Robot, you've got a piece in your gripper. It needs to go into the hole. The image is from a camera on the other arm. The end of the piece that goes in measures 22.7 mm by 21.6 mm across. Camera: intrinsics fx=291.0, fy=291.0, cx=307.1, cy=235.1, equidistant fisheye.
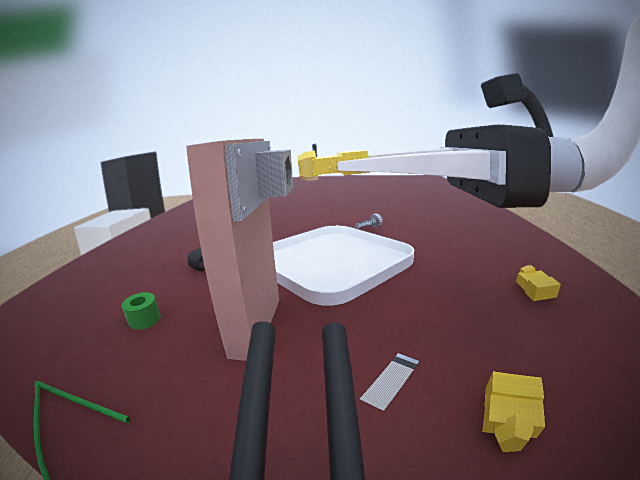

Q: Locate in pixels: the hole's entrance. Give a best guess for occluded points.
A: [288, 171]

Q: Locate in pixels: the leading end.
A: [298, 167]

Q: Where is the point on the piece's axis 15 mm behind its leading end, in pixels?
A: [318, 165]

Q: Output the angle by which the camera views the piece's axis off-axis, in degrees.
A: 89

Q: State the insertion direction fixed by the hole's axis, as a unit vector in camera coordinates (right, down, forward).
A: [-0.99, 0.02, 0.13]

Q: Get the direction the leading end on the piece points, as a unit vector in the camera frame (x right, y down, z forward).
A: [-0.99, 0.12, 0.02]

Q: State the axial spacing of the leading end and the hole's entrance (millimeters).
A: 7.3

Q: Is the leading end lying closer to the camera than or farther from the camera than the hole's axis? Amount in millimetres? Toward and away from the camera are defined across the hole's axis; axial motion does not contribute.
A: Hard to tell from this view: somewhere between 6.0 mm closer and 11.0 mm farther. A closer look or another angle would help.

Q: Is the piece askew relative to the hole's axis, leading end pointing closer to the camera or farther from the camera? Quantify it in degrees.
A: 7 degrees closer

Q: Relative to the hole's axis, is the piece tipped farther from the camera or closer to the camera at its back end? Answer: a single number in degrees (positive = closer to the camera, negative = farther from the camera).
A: -7

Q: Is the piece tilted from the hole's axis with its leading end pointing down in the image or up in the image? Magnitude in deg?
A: 4 degrees down

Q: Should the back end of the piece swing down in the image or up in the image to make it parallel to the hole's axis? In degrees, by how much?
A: 4 degrees down

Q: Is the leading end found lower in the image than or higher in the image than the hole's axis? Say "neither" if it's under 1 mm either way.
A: Higher
